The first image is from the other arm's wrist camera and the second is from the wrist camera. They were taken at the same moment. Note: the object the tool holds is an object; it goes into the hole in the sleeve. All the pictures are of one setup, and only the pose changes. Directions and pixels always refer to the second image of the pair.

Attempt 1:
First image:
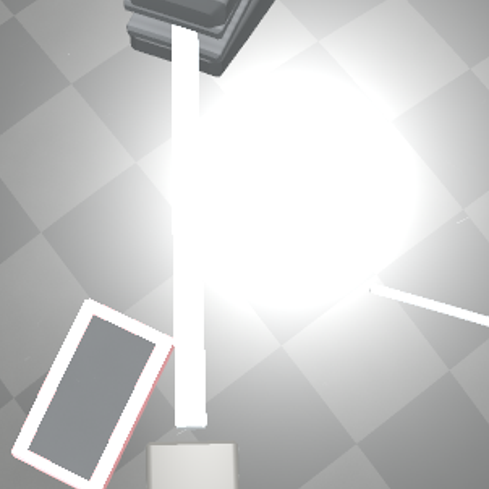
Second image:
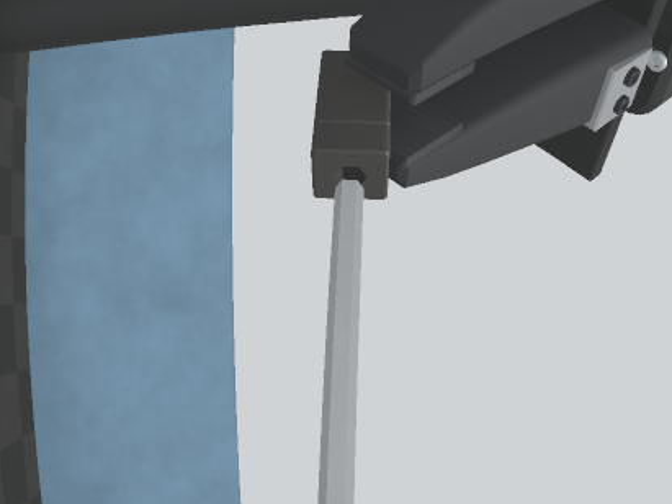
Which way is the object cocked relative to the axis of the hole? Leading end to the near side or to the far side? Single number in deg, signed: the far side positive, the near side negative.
0
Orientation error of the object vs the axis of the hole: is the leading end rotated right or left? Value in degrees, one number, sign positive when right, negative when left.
0
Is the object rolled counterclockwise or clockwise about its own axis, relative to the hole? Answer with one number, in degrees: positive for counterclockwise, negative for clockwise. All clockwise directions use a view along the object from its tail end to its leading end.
0
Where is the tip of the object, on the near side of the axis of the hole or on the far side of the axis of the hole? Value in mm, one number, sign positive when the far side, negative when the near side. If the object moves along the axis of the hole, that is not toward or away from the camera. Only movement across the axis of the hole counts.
0.0
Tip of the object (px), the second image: (349, 186)
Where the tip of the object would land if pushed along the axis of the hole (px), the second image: (350, 176)

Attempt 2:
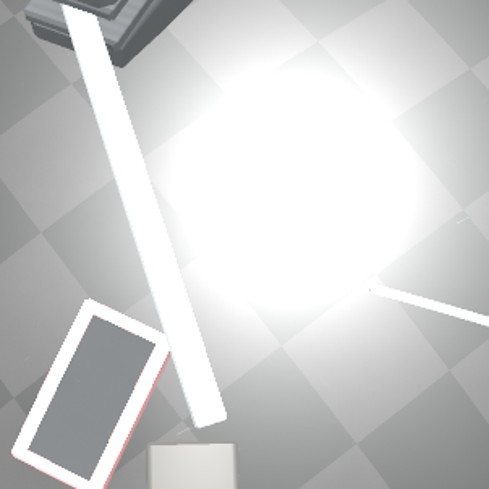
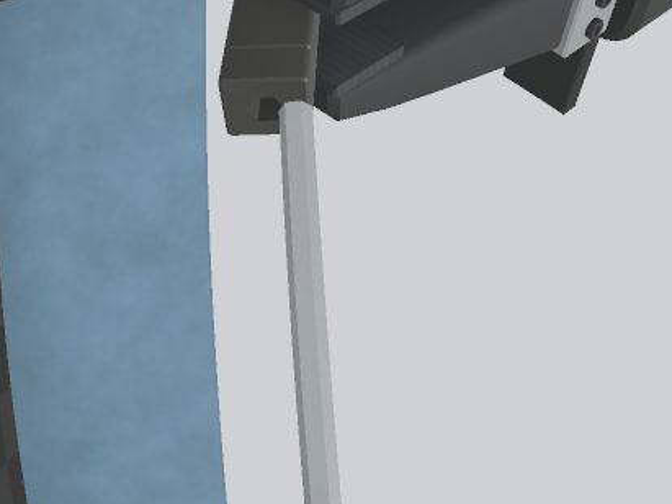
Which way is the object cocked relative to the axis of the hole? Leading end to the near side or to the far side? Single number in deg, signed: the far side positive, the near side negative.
-16
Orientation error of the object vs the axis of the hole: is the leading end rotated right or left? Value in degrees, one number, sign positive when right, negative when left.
-7
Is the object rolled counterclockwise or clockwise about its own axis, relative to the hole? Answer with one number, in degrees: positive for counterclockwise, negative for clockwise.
6
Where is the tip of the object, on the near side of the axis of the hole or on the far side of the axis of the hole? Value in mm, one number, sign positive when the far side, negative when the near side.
-2.8
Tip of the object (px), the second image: (295, 106)
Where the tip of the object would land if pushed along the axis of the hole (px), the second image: (296, 95)
